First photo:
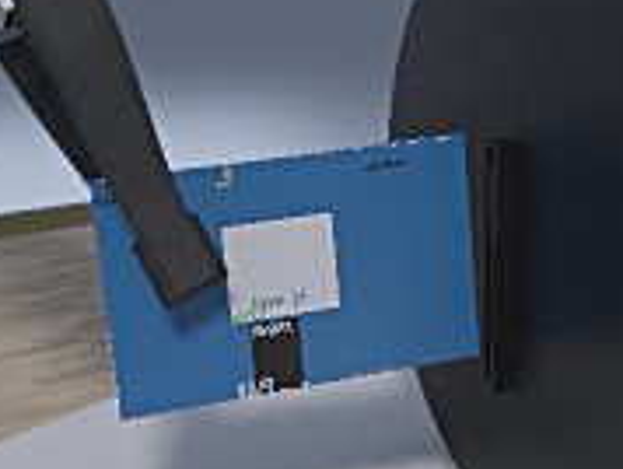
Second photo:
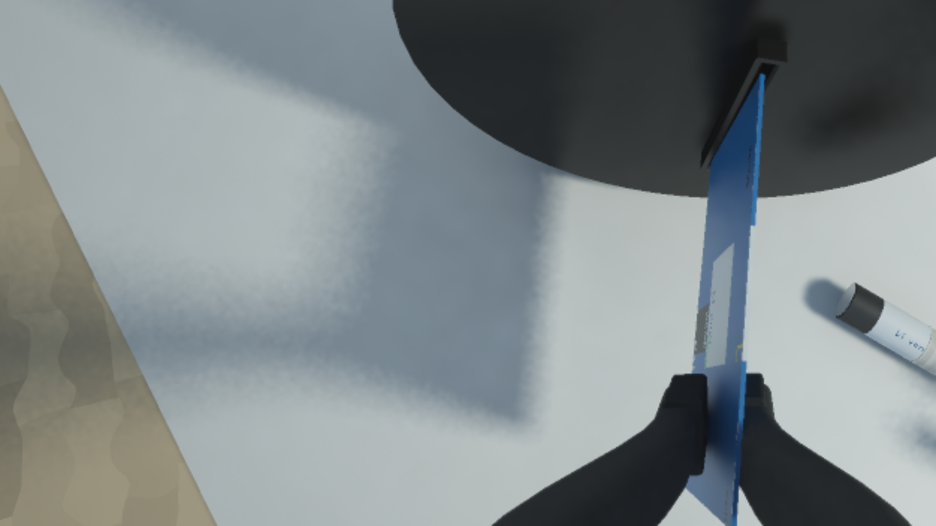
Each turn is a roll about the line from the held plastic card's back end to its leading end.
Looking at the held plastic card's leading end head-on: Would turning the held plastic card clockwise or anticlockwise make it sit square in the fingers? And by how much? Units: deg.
Clockwise, 14°
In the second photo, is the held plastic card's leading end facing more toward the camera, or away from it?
Away
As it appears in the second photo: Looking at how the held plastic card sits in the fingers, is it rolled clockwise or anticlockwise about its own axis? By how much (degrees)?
Clockwise, 14°
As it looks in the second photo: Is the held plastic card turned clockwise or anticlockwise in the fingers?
Clockwise
